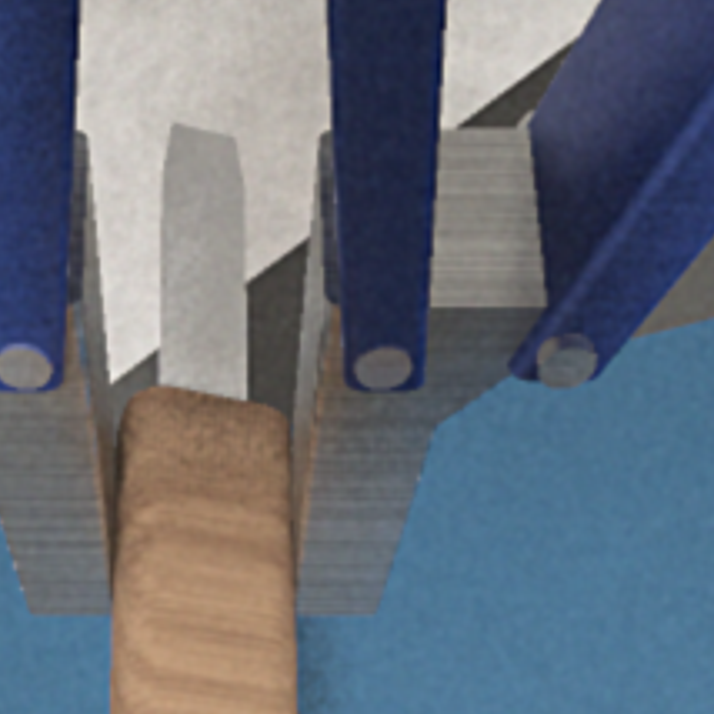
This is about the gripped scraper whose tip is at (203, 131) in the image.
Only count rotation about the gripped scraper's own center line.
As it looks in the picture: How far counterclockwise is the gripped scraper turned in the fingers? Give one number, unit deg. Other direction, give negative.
-15

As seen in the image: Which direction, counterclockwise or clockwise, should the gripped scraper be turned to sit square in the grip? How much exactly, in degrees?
counterclockwise, 15°

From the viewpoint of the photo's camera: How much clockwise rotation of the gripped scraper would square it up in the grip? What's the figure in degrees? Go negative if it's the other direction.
-15

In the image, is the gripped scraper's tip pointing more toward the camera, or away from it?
away

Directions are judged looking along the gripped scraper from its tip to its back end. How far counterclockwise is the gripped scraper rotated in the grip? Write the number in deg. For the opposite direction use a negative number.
+15
